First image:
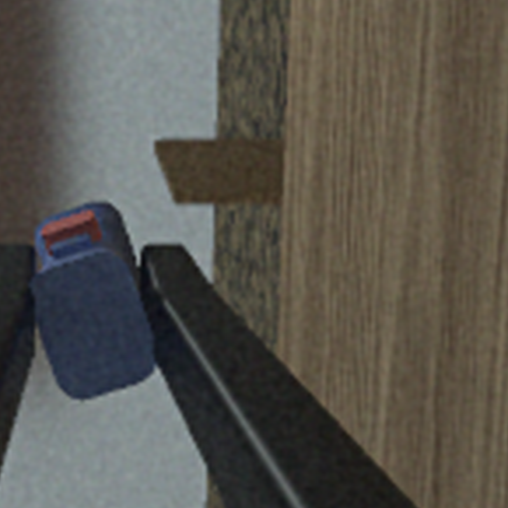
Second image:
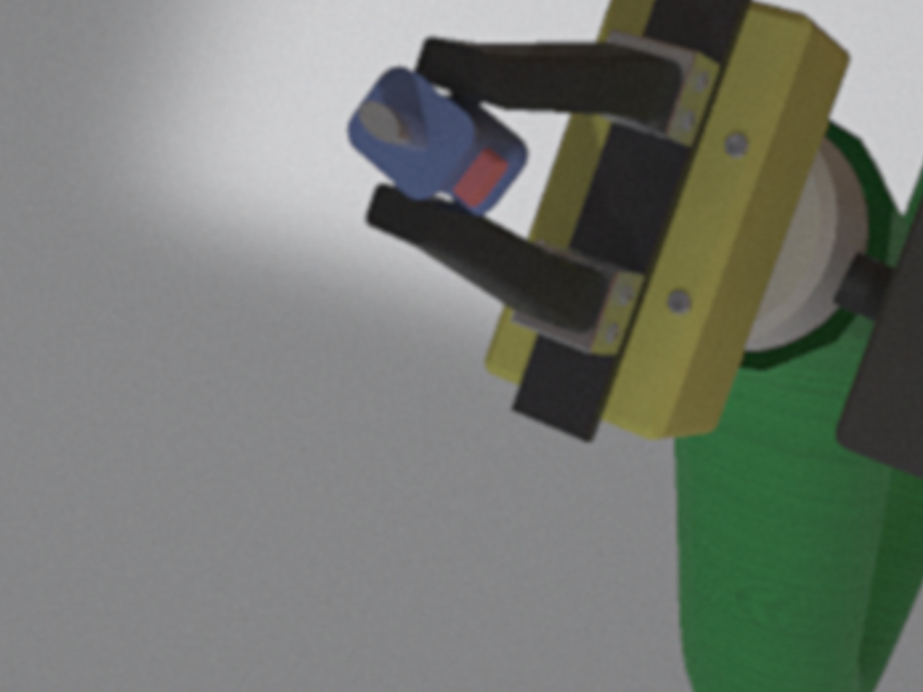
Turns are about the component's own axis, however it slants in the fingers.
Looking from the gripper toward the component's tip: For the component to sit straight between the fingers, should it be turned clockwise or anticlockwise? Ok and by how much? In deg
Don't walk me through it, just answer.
19 degrees clockwise
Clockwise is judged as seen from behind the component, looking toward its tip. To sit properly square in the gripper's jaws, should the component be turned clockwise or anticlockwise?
clockwise
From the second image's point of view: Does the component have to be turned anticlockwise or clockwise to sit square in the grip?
anticlockwise
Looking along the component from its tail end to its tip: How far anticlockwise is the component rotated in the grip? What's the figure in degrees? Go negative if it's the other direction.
19
